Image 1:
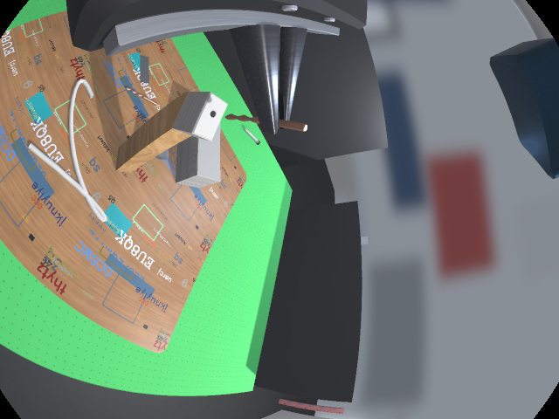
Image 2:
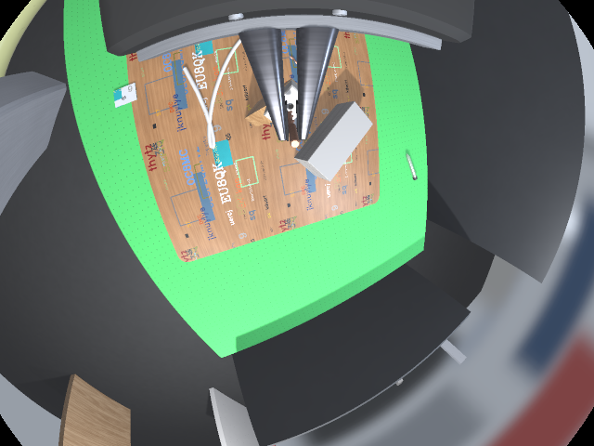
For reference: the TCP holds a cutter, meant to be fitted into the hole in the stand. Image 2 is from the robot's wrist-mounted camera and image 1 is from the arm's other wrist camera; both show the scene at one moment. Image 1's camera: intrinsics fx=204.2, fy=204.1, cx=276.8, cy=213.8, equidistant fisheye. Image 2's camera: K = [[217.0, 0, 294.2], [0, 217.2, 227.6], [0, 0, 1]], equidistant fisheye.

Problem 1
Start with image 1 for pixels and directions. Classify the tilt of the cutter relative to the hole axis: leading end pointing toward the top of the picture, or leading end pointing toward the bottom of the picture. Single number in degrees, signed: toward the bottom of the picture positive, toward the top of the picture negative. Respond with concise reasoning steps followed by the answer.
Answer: Leading end at (227, 116)
50 mm back along its center line: (300, 126)
If it were straight, that would be at (298, 131)
The difference has a component of 5.5 px toward the top of the picture
At about 1.99 px/mm, that's 5.5 / 1.99 = 2.8 mm
Its tail end leans asin(2.8 / 50) = 3° that way, so its leading end points toward the bottom of the picture
Final answer: 3
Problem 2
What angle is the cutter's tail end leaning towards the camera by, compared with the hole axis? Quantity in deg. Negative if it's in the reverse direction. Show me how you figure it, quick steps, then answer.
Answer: If it were straight, the cutter would be seen about 44° from end-on
It's seen about 45° from end-on
Its tail end leans 45 - 44 = 1° further from the camera, so its leading end points nearer to the camera
Final answer: -1
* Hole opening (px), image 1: (213, 113)
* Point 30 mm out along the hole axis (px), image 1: (246, 119)
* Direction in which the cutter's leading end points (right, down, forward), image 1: [-0.84, -0.35, 0.41]
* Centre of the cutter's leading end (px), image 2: (289, 112)
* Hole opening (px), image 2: (290, 106)
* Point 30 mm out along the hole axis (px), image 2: (290, 119)
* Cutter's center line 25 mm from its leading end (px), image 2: (291, 123)
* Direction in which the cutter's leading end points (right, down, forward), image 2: [-0.06, -0.71, 0.70]
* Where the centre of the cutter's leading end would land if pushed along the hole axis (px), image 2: (289, 106)
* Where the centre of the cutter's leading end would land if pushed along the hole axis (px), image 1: (212, 114)
